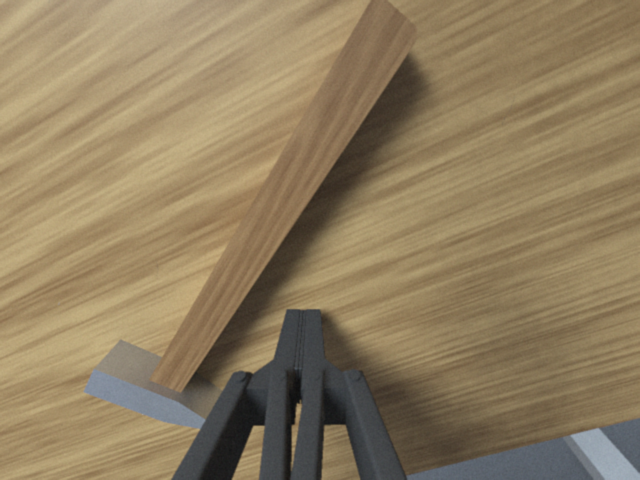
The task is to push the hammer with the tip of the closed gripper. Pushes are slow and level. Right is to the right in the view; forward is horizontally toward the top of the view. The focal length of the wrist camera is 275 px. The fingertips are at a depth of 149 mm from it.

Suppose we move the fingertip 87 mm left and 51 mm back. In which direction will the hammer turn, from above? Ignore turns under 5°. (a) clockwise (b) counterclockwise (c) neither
a

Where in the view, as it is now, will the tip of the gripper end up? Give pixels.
(164, 390)

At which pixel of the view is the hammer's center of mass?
(169, 370)

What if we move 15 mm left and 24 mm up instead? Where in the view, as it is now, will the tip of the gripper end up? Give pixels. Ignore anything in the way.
(267, 361)

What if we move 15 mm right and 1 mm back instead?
(332, 327)
